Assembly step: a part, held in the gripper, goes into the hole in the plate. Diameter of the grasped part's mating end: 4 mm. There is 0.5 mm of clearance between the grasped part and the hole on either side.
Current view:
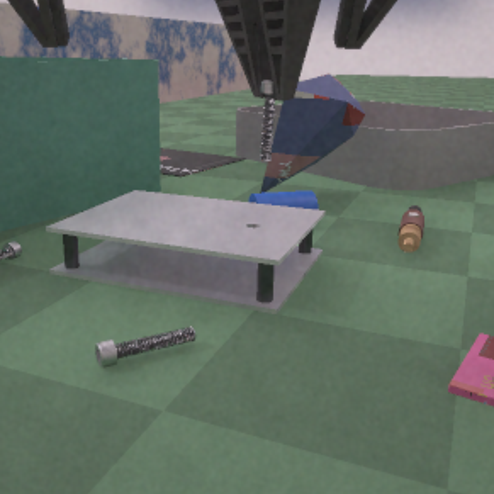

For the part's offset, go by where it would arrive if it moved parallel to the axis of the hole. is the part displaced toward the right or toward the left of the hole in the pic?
toward the right
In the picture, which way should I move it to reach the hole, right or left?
left
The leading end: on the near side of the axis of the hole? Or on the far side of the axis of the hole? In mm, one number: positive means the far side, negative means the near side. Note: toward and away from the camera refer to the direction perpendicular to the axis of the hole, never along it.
4
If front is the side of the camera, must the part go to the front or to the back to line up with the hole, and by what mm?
To the front, 4 mm.
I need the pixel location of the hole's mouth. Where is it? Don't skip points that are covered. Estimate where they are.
(253, 225)
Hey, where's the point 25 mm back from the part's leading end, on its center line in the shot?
(270, 82)
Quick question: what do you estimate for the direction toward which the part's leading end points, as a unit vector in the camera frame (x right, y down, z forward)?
[-0.04, 0.95, 0.30]
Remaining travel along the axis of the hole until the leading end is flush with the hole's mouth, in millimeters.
22 mm
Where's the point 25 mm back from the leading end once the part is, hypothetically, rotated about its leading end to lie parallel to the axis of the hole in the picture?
(268, 82)
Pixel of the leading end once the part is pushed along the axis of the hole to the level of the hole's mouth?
(263, 222)
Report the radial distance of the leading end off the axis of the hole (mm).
5 mm
